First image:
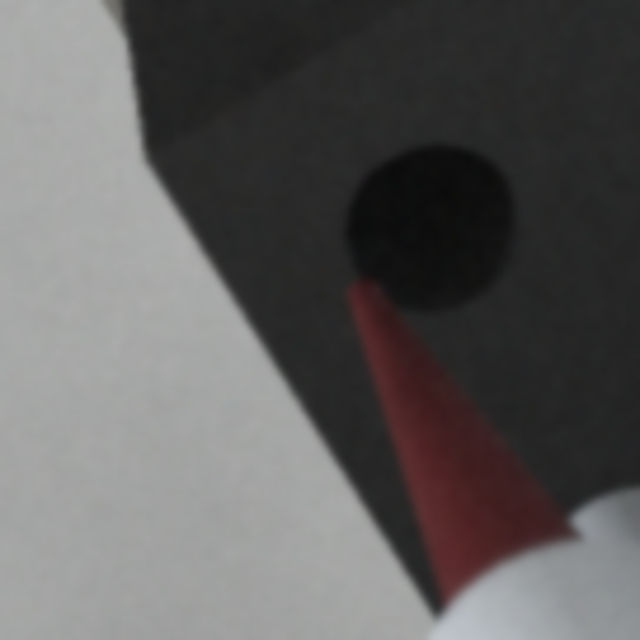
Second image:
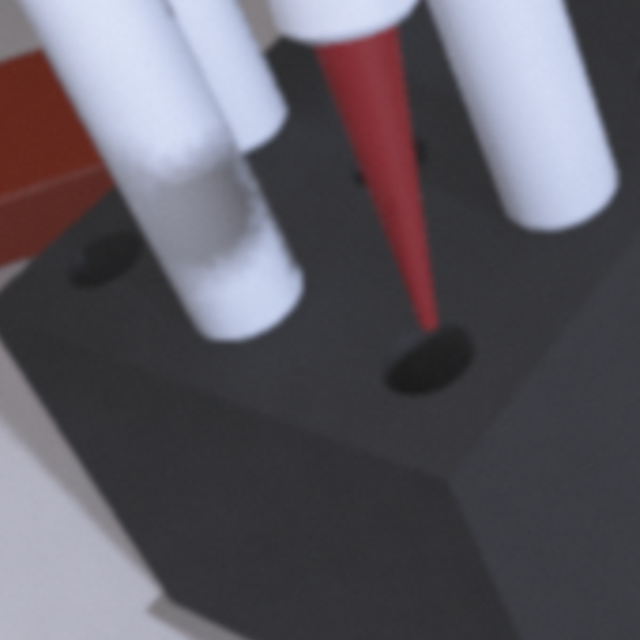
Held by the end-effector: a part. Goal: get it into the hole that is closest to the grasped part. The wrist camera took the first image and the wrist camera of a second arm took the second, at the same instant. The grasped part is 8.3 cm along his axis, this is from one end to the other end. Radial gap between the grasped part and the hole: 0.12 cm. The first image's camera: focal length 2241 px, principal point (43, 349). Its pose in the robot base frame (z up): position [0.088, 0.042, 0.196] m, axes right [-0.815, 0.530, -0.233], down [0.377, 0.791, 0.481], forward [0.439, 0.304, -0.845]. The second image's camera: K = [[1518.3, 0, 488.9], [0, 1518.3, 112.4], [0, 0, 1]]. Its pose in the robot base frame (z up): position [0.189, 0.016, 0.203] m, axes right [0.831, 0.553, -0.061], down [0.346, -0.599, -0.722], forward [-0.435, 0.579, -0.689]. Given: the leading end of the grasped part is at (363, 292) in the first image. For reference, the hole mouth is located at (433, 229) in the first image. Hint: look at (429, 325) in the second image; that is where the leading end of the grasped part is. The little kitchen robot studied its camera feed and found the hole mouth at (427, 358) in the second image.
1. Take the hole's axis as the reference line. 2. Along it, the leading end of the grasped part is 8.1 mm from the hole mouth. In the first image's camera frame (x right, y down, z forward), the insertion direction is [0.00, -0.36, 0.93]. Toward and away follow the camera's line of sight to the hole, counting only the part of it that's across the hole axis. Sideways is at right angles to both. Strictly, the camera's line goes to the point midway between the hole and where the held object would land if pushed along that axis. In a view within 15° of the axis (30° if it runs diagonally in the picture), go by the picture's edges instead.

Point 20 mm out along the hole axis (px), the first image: (497, 352)
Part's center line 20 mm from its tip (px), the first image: (469, 488)
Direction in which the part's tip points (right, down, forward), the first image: [-0.13, -0.49, 0.86]
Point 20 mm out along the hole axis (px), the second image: (364, 214)
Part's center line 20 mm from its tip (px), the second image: (383, 145)
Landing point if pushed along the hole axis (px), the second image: (453, 382)
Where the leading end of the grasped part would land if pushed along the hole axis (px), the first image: (344, 246)
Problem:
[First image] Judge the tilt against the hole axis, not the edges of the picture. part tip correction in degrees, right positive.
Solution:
3
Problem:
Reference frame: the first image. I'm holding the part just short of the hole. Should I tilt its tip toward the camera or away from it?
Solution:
Away from the camera.
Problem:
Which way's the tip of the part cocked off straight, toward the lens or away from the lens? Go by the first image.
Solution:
Toward
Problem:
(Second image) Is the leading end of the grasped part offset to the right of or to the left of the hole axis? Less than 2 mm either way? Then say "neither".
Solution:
neither
